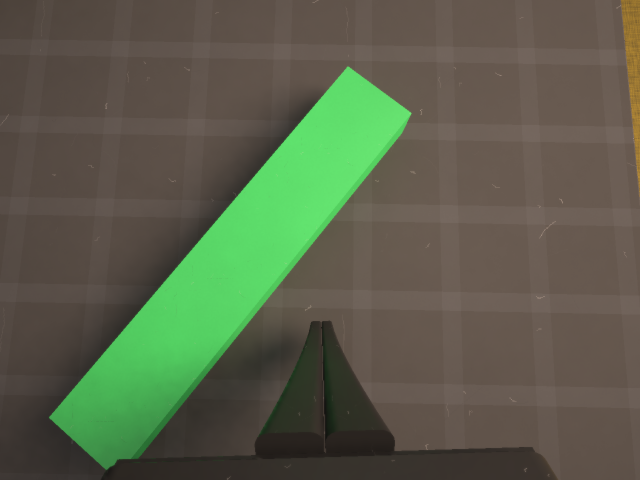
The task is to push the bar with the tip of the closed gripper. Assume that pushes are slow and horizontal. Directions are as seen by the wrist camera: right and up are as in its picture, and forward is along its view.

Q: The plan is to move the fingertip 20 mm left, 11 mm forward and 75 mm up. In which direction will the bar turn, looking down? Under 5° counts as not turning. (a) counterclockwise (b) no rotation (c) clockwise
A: a

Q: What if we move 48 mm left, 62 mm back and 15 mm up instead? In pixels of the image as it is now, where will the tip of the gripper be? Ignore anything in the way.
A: (153, 331)

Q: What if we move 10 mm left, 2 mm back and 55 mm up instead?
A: (298, 207)

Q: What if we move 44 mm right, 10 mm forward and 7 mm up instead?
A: (416, 312)

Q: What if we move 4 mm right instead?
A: (330, 333)
